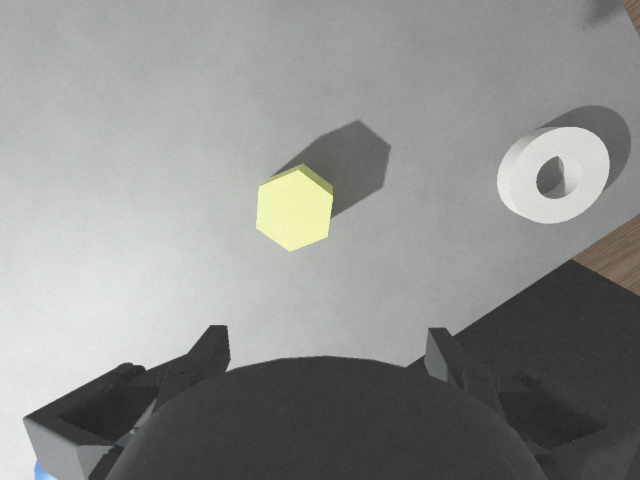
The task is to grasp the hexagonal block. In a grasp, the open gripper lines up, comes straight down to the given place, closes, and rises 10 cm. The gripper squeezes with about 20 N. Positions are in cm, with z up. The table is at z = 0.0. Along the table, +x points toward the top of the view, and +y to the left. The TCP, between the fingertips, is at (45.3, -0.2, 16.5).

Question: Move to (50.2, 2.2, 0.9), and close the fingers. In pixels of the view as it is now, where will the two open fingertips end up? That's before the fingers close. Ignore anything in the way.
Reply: (250, 161) and (343, 161)

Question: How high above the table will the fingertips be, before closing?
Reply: 0.9 cm

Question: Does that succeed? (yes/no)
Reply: no
